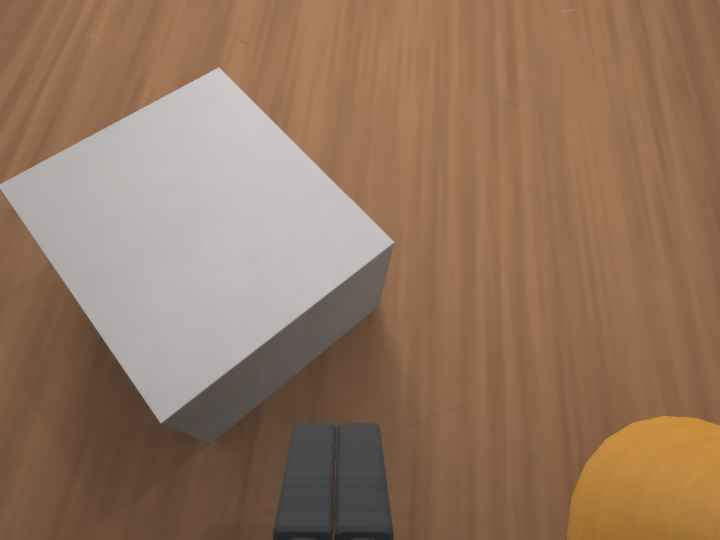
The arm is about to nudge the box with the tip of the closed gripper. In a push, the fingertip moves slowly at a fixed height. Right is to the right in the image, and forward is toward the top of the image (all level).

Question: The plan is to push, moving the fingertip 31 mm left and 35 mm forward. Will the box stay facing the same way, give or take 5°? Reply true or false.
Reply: false
